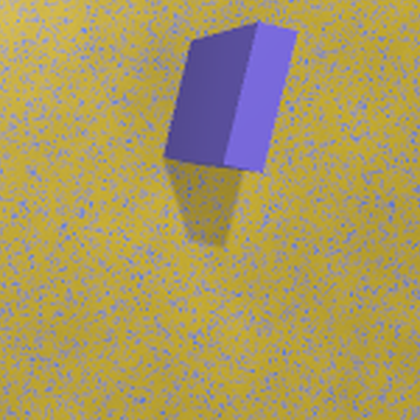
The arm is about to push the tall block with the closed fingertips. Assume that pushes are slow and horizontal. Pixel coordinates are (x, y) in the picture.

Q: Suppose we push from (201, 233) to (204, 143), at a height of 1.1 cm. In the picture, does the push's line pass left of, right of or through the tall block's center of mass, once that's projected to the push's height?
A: Through it

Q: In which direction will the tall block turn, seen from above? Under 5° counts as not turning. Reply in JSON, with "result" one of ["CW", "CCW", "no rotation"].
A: {"result": "no rotation"}
